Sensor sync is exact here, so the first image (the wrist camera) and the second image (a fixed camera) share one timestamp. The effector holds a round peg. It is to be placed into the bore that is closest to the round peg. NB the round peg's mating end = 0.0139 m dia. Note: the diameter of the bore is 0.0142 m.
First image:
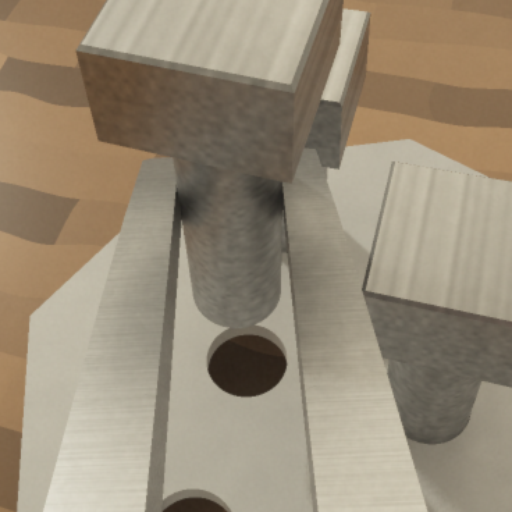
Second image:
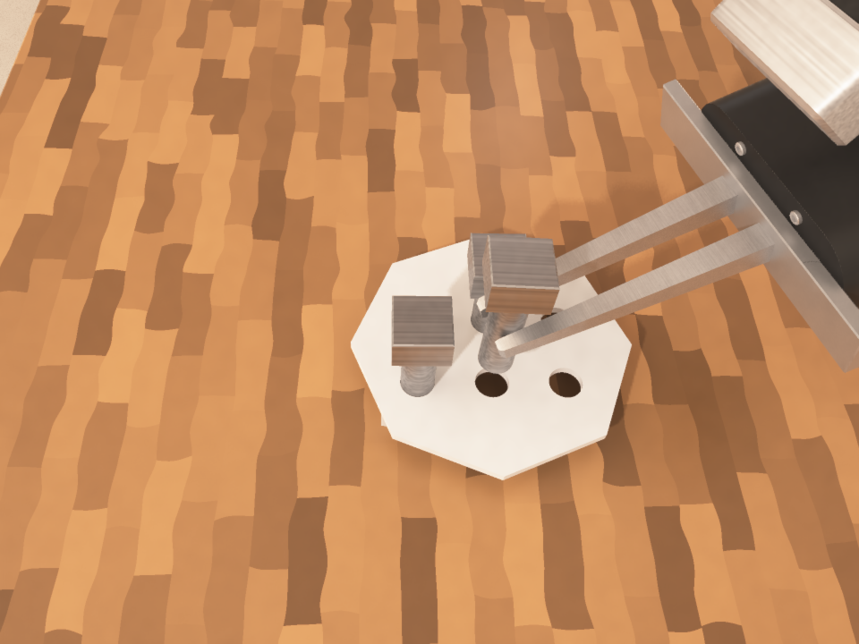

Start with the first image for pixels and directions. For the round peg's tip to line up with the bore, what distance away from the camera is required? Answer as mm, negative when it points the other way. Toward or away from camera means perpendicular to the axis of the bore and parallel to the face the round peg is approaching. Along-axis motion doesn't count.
-1.6
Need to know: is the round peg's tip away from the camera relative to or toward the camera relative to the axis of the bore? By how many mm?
away, 1.6 mm
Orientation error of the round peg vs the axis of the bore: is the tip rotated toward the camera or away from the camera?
away
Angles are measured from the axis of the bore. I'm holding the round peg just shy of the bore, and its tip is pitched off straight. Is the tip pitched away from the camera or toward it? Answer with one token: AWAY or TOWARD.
AWAY
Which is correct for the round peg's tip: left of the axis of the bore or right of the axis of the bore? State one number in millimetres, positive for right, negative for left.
-0.4
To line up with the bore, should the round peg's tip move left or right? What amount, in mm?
right, 0.4 mm
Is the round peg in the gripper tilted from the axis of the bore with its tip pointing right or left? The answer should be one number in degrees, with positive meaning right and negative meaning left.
-1
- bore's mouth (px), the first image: x=246, y=359
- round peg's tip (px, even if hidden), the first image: x=237, y=295
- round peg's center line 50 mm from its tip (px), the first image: x=222, y=67
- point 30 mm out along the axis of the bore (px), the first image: x=236, y=260
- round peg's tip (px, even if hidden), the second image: x=494, y=361
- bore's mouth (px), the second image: x=491, y=382
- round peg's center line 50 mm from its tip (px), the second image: x=517, y=280
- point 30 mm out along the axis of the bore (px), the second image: x=501, y=343
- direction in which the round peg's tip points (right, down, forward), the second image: [-0.09, 0.59, 0.81]
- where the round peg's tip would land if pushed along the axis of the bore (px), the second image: x=489, y=384
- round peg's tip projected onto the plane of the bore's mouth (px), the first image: x=243, y=351
